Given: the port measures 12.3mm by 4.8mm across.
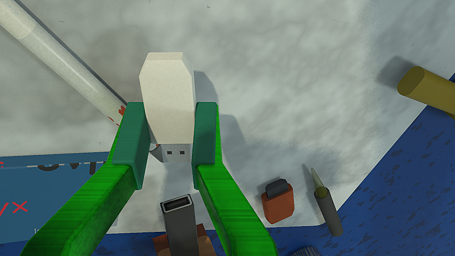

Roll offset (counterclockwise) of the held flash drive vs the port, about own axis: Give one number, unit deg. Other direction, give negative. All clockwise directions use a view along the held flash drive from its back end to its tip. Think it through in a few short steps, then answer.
Across its tip, its midline runs from (163, 159) to (191, 158)
Matched to the port, that would run from (164, 162) to (191, 155)
So it's rolled about 21° clockwise
Answer: -21

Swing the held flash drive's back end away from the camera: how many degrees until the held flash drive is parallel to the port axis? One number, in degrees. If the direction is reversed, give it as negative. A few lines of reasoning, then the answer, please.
If it were straight, the held flash drive would be seen about 43° from end-on
It's seen about 47° from end-on
Its back end leans 47 - 43 = 4° away from the camera, so its tip points towards the camera
Answer: -4
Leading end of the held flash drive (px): (177, 158)
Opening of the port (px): (176, 203)
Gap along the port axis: 30.8 mm
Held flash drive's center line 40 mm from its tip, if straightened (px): (167, 83)
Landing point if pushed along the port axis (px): (183, 201)
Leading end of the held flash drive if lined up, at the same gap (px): (170, 160)
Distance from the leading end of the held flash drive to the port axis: 3.3 mm
